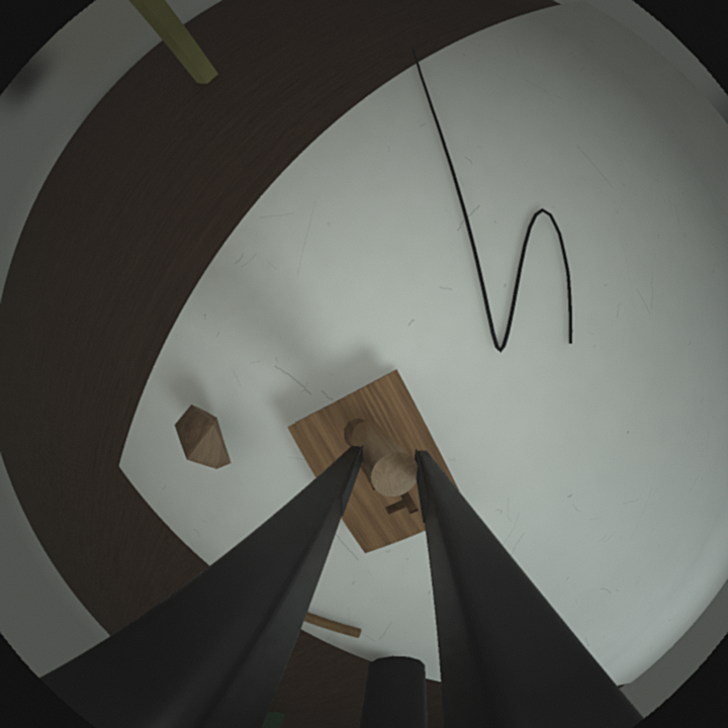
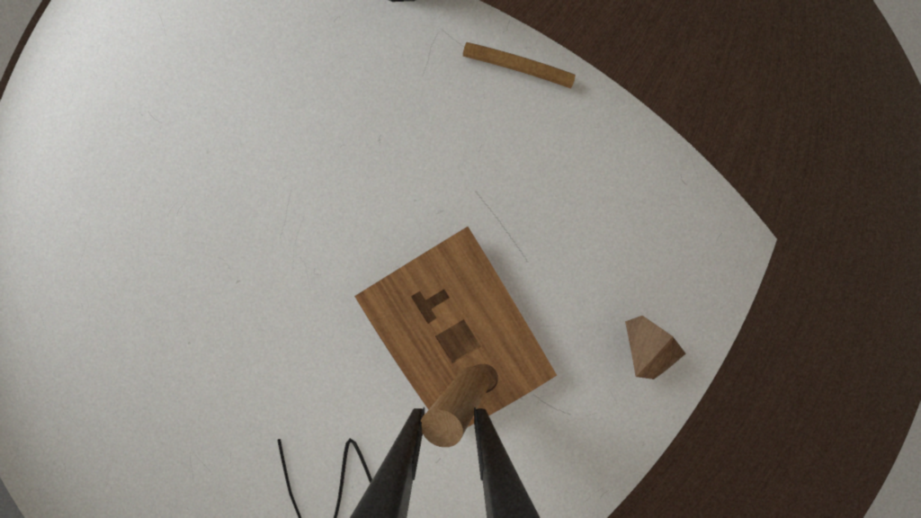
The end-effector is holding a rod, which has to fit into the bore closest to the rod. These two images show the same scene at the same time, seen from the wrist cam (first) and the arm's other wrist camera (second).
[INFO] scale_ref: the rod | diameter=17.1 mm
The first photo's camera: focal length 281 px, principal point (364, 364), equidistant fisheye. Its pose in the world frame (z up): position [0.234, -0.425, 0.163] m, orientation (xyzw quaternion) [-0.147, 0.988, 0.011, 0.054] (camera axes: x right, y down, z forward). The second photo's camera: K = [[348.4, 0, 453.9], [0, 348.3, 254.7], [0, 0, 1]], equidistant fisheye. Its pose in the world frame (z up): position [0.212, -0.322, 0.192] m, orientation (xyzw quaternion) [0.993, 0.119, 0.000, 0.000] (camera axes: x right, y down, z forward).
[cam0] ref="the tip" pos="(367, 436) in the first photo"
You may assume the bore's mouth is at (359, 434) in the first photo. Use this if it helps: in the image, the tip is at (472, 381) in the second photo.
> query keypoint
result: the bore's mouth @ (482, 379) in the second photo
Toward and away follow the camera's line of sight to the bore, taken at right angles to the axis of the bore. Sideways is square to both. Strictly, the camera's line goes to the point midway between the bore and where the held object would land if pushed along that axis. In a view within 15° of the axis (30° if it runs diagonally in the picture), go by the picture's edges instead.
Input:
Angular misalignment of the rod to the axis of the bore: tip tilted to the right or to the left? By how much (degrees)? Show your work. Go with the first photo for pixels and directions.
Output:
Tip at (367, 436)
50 mm back along its center line: (393, 472)
If it were straight, that would be at (354, 472)
The difference has a component of 35.6 px to the right
At about 2.81 px/mm, that's 35.6 / 2.81 = 12.7 mm
Its rear end leans asin(12.7 / 50) = 15° that way, so its tip points to the left
=> left, 15 degrees
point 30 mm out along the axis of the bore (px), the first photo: (350, 451)
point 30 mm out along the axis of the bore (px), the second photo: (487, 401)
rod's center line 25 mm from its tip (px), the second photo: (460, 400)
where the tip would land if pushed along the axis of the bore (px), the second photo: (472, 379)
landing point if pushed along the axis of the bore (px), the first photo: (368, 434)

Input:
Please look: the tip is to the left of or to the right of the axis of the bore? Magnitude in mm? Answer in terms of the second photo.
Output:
left, 5.1 mm

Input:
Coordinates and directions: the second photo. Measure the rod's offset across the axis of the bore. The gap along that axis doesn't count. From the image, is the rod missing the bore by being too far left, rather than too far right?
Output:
Yes
